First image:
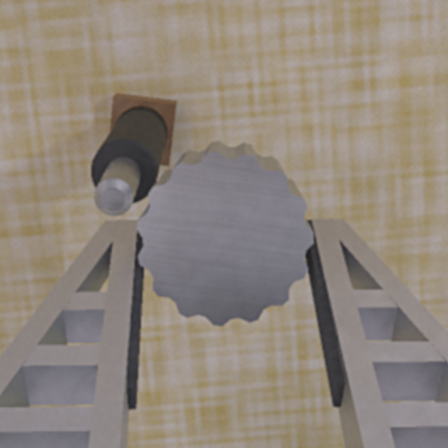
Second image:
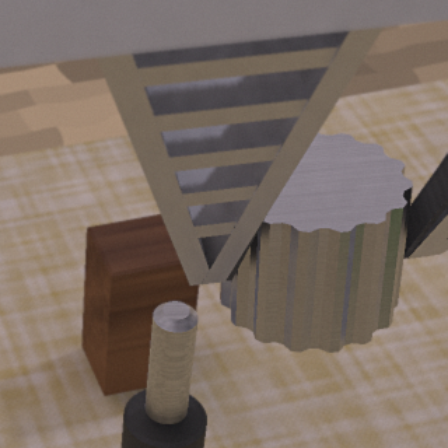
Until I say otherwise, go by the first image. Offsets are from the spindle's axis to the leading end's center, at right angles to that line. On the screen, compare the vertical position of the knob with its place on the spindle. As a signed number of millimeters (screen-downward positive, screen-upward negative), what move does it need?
-2.6 mm

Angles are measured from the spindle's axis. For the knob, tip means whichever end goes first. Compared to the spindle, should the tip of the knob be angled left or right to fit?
Left.

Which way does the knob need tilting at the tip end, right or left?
Left

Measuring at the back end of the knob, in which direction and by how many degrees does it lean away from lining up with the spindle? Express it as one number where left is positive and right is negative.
+3°

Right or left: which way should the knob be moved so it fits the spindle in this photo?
left

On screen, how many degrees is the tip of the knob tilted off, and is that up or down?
5°, down

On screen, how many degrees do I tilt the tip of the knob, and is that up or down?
5°, up
